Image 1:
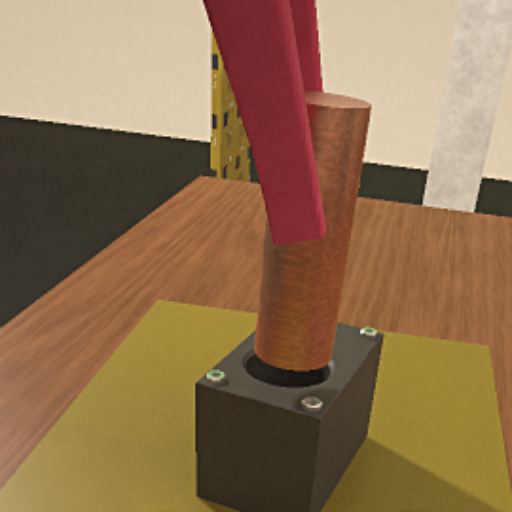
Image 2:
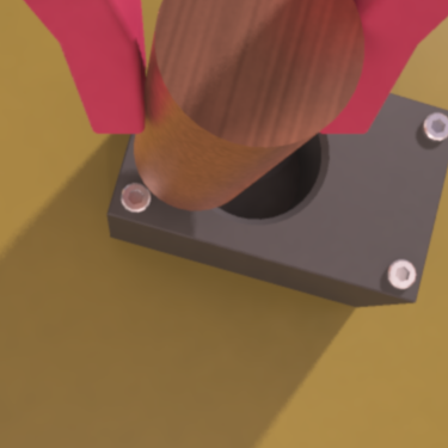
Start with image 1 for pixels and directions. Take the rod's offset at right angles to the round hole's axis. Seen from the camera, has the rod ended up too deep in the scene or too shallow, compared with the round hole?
Too shallow
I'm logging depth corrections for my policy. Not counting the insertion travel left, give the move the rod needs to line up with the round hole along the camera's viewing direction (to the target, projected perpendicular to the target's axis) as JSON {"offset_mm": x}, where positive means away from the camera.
{"offset_mm": 16}
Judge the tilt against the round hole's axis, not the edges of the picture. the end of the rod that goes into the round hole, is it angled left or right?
left
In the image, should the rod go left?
Yes
